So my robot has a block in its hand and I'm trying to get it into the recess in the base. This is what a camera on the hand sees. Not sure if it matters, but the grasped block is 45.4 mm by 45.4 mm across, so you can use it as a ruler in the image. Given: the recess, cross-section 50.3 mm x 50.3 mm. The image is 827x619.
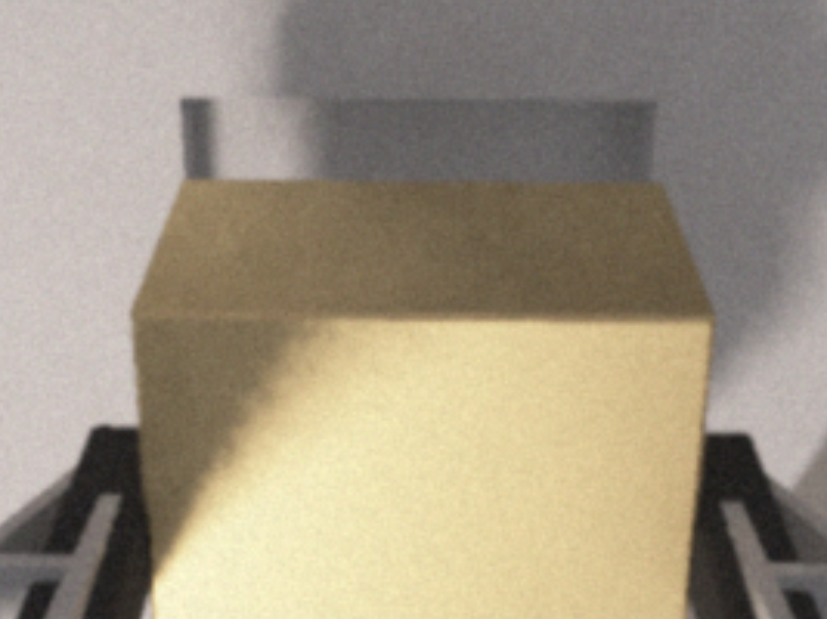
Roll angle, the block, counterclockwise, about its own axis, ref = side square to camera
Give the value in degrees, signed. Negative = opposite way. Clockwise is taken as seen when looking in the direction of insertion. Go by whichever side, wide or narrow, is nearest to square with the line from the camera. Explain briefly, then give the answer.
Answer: Across its leading end, its midline runs from (199, 390) to (640, 395)
Square to the camera, that would run from (199, 392) to (640, 393)
So it's rolled about 0°
Answer: 0

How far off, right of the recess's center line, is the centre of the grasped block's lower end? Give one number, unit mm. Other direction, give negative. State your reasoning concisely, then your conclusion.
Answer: Leading end at (419, 393), recess at (415, 316)
Gap along the axis ≈ 20.2 mm
Pushed straight in, it lands at (419, 311)
Its miss has a component of 4.0 px right
Scale that way ≈ 8.94 px/mm
Offset = 4.0 / 8.94 = 0.4 mm
Answer: 0.4

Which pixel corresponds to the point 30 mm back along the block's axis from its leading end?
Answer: (419, 553)

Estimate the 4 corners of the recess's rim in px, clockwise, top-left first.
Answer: (179, 97), (656, 100), (626, 512), (201, 507)

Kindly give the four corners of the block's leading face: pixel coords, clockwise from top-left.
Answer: (188, 182), (656, 186), (626, 581), (209, 576)

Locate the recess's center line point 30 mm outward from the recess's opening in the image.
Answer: (415, 444)

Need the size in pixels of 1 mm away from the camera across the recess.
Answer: 8.1

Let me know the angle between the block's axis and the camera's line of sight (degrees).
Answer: 27°

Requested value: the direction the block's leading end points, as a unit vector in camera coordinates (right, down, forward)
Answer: [0.02, -0.42, 0.91]

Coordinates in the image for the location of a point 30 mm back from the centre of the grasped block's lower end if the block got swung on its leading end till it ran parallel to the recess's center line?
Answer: (420, 553)
